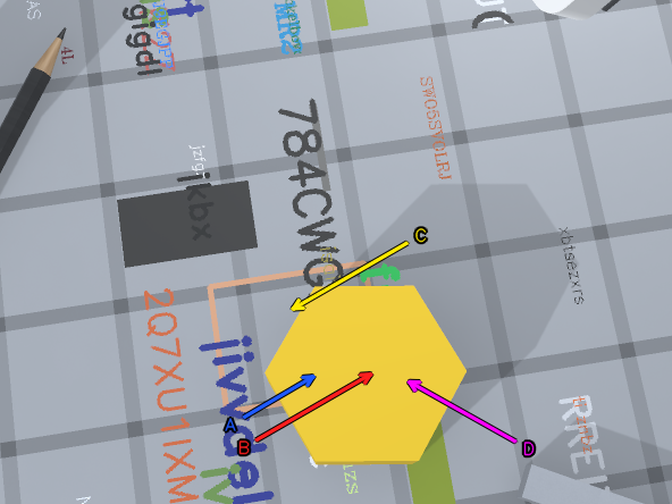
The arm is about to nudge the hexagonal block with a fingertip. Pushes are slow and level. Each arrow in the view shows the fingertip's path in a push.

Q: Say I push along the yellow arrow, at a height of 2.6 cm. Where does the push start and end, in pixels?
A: From [406, 243] to [293, 308]

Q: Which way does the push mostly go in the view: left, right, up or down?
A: left

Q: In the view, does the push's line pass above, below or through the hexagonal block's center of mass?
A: Above it

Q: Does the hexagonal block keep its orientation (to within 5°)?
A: No.
